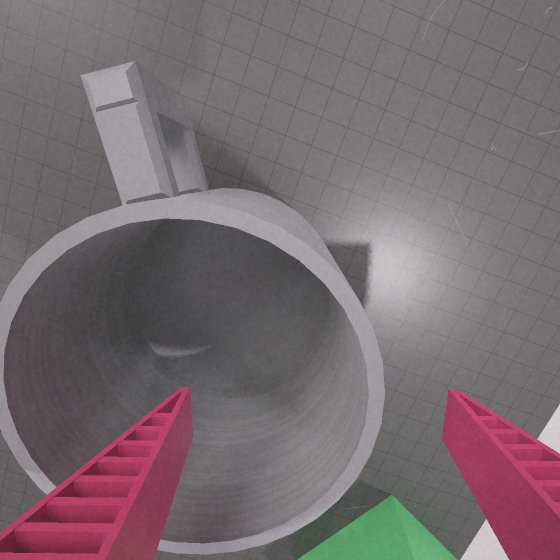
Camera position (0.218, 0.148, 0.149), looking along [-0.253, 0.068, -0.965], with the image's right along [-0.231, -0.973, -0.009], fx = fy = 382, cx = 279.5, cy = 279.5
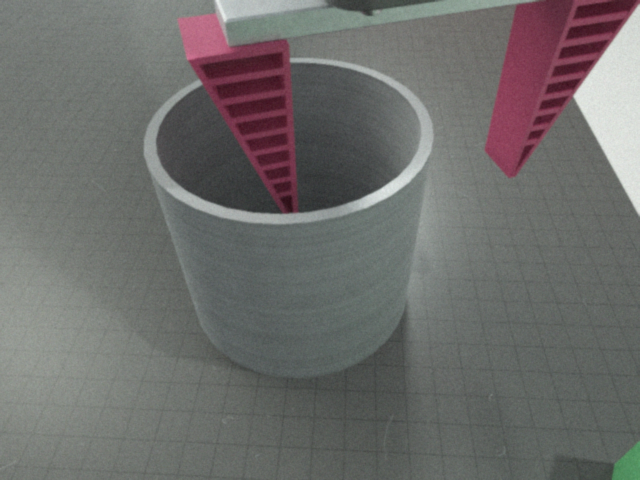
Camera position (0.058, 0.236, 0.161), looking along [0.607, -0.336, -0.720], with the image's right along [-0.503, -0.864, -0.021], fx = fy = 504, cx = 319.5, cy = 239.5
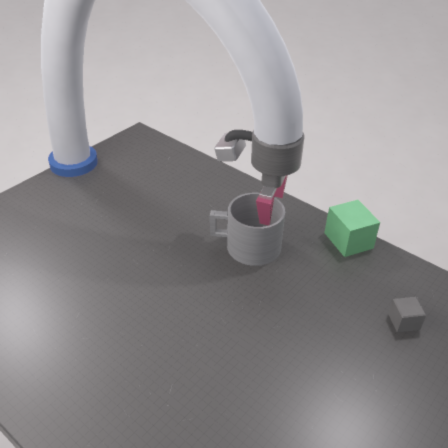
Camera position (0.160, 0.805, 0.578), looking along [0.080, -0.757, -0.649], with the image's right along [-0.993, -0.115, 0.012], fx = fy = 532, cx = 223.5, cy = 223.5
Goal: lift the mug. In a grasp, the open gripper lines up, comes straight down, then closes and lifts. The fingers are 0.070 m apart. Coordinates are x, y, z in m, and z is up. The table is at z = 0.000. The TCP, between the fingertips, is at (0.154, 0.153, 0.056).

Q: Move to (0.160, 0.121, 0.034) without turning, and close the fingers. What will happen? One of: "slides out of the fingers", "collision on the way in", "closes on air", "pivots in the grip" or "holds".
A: holds

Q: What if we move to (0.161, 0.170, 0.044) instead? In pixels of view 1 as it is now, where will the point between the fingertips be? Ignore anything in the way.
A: (258, 378)

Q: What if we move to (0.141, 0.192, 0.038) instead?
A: (208, 438)

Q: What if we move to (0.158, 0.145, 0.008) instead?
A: (327, 327)

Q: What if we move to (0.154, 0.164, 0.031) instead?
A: (281, 374)

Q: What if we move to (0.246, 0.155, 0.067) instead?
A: (217, 35)

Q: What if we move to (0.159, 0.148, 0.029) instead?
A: (324, 349)

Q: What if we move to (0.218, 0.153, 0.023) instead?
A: (267, 178)
